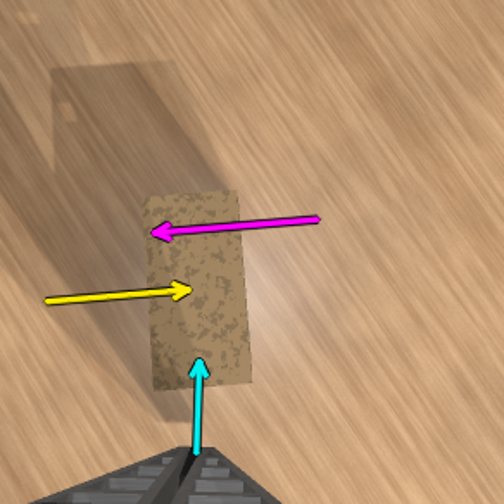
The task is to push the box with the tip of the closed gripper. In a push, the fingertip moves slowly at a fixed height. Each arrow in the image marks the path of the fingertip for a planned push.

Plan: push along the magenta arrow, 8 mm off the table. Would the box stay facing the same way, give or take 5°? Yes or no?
No
